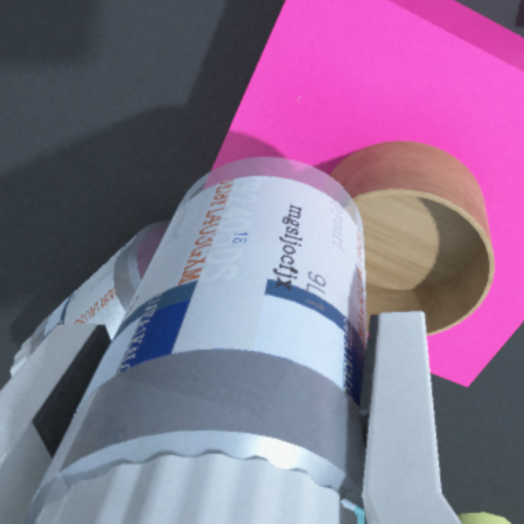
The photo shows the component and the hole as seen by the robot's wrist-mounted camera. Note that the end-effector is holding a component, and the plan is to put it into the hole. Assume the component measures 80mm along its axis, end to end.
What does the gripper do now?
Swing the component's tail end 6° left and 2° away from the camera, pivoting on its leading end. Shift the component 32.6 mm right and 7.7 mm away from the camera. Then guide it straight in.
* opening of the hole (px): (398, 270)
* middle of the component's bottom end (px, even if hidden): (272, 232)
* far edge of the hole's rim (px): (380, 334)
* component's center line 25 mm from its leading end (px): (255, 309)
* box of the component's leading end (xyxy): [185, 160, 354, 295]
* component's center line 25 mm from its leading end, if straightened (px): (240, 311)
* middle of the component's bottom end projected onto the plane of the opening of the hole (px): (275, 222)
